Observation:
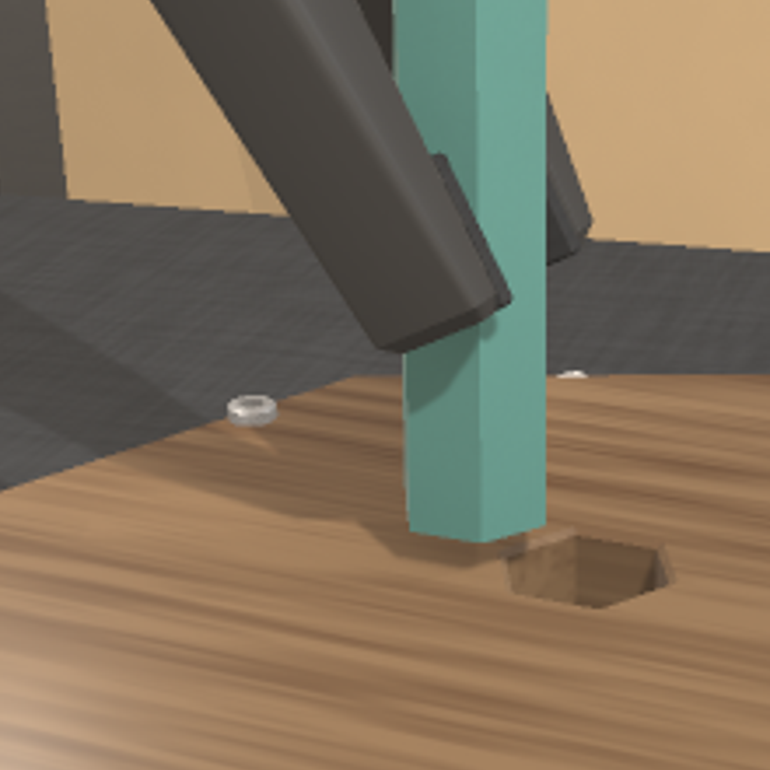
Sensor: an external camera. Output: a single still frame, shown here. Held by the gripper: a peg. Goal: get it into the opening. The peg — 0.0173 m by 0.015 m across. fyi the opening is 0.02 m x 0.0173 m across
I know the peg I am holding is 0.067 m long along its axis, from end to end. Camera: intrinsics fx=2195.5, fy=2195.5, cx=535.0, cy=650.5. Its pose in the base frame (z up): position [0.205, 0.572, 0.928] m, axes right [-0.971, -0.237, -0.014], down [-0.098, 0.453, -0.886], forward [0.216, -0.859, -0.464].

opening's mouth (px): (586, 566)
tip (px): (474, 514)
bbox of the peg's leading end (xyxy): [406, 487, 544, 541]
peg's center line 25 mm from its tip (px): (471, 297)
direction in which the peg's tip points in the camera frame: [0.00, 0.90, 0.43]
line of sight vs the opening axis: 65°
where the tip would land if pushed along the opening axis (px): (475, 549)

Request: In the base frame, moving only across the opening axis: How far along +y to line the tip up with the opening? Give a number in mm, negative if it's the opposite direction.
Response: +1.7

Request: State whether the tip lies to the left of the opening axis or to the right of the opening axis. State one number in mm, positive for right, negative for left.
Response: -12.4

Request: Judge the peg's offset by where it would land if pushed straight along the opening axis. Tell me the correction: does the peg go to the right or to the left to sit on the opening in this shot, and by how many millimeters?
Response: To the right, 12.4 millimeters

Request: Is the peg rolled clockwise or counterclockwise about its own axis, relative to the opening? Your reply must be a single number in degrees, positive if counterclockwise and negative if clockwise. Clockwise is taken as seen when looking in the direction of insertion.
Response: 0

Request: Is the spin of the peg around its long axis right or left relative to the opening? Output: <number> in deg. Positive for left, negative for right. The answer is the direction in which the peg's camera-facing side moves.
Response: 0

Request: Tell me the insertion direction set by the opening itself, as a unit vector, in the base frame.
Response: [0.00, 0.00, -1.00]

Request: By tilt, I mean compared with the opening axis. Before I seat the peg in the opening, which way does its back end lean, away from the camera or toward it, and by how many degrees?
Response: Away from the camera, by 2 degrees.

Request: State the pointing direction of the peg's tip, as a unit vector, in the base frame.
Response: [0.01, 0.04, -1.00]

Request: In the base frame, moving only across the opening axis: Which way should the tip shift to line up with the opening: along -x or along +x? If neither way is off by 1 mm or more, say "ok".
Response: -x

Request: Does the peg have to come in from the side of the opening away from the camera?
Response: Yes
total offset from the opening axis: 13.4 mm
